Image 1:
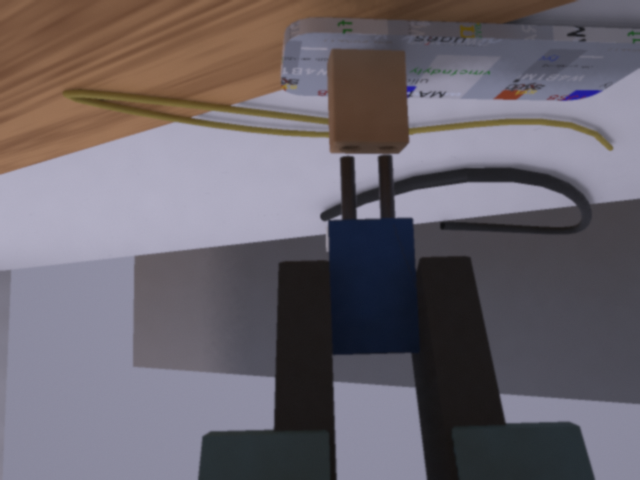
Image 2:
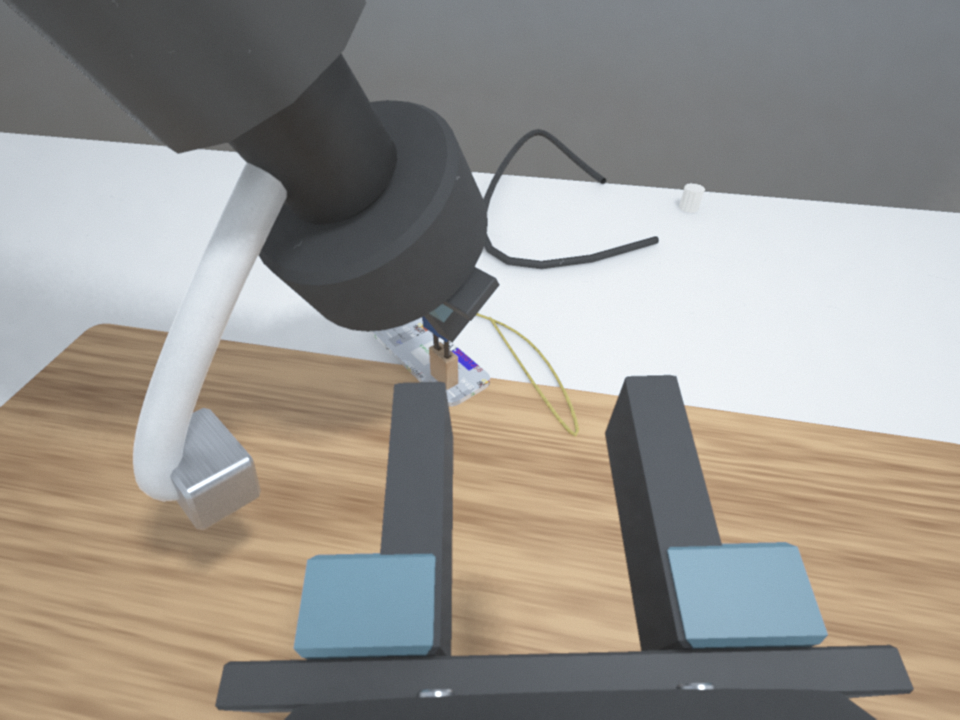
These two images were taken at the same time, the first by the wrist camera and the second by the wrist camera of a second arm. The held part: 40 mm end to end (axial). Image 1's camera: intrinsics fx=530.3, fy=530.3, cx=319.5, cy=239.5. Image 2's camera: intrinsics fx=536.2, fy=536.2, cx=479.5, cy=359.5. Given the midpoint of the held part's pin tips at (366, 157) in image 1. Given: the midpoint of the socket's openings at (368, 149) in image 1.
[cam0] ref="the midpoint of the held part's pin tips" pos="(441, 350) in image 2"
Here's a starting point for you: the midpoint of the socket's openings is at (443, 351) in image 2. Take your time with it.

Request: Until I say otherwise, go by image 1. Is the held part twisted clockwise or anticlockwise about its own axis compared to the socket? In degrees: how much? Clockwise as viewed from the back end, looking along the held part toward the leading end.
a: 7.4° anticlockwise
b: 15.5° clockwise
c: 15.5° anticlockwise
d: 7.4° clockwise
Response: a
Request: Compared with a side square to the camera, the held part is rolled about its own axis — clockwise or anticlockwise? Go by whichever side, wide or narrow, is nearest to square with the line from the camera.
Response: clockwise
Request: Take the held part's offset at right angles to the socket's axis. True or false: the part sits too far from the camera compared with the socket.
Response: False
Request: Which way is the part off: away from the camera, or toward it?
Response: toward
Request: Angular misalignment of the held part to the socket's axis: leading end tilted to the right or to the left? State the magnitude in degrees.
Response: left, 0.2°
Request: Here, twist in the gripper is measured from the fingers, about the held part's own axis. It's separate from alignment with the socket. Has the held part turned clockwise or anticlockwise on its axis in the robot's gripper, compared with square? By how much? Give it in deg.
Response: 0.0°
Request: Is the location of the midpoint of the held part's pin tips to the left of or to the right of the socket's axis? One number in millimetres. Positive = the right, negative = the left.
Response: -1
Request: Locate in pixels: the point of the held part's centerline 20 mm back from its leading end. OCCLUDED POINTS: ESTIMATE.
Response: (369, 251)
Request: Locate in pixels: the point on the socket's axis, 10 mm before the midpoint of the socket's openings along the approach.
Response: (370, 194)
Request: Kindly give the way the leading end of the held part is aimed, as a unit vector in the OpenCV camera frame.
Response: [-0.03, -0.99, 0.12]
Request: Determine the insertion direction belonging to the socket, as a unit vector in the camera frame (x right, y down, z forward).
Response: [-0.03, -0.99, 0.12]
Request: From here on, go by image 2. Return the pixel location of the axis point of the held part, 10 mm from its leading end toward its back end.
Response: (440, 336)
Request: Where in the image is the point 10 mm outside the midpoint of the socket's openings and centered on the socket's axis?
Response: (442, 337)
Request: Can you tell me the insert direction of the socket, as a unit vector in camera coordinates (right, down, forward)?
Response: [-0.01, 0.72, 0.69]
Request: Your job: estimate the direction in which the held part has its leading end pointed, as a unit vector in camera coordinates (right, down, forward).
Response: [-0.01, 0.73, 0.69]
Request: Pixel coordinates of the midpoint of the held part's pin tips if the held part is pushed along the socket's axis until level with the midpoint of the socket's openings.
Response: (441, 353)
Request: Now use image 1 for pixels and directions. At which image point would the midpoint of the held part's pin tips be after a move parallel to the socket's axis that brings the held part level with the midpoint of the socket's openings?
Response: (365, 147)
